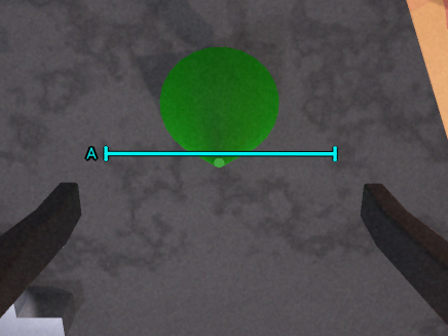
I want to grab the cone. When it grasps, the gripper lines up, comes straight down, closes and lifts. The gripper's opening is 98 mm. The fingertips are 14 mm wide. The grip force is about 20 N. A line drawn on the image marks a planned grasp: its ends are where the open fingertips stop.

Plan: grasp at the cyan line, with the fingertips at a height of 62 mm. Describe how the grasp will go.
It's held firmly, and lifts cleanly.
